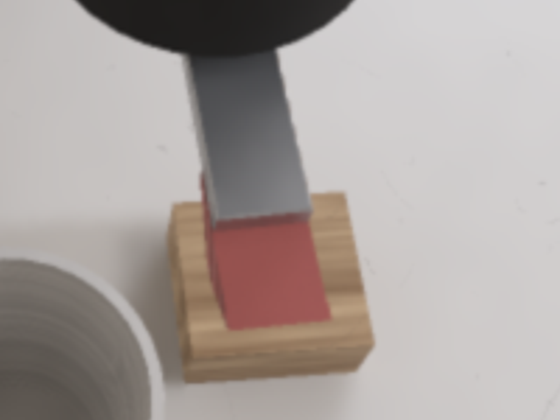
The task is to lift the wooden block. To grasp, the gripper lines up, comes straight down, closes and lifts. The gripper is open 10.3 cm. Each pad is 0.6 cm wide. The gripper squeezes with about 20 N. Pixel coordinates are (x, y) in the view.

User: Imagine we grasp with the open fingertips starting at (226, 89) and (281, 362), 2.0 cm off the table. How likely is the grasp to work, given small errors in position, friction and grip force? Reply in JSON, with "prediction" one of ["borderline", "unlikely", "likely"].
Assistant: {"prediction": "borderline"}
